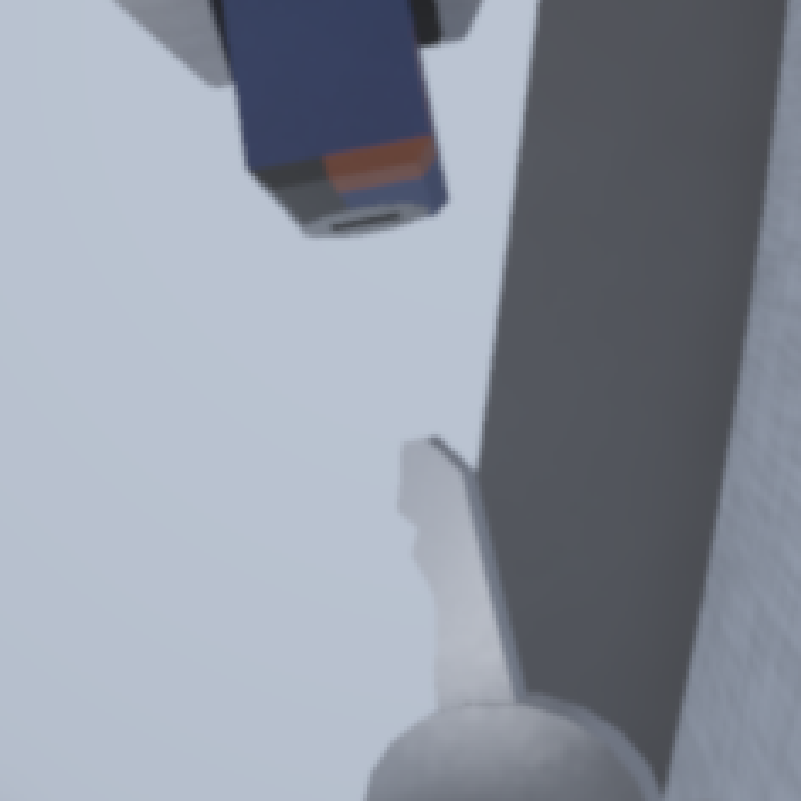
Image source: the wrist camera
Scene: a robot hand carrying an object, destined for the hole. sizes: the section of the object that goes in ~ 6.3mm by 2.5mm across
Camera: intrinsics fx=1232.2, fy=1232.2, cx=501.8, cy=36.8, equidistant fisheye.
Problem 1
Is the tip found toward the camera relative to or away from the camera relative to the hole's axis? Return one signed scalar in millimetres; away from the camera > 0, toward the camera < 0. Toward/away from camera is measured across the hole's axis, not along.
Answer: -22
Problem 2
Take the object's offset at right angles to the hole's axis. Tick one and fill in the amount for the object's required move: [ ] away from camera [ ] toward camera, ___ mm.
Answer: Away from camera, 22 mm
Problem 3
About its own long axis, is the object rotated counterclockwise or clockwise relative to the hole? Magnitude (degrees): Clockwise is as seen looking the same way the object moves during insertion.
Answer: counterclockwise, 20°
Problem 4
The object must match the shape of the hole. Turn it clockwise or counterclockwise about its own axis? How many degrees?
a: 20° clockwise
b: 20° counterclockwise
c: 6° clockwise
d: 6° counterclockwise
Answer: a
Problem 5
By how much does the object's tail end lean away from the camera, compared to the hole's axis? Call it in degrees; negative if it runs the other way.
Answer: -2
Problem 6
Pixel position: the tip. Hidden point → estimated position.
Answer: [420, 439]
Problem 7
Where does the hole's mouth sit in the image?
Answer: [365, 221]
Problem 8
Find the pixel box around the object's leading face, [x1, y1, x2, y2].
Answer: [401, 436, 438, 442]
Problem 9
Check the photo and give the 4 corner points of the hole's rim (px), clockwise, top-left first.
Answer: [328, 225], [398, 211], [401, 217], [333, 230]
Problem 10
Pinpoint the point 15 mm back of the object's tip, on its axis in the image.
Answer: [464, 637]
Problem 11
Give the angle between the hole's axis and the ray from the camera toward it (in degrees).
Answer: 78°
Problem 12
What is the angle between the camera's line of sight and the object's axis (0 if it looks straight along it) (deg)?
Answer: 87°
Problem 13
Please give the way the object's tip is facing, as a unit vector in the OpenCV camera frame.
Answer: [-0.22, -0.91, 0.35]
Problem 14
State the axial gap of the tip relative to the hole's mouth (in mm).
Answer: 21 mm
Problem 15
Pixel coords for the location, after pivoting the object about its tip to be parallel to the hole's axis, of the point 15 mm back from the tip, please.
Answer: [460, 637]
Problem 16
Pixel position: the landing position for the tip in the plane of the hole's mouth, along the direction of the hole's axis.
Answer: [368, 160]
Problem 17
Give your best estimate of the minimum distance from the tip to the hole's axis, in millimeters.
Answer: 22 mm
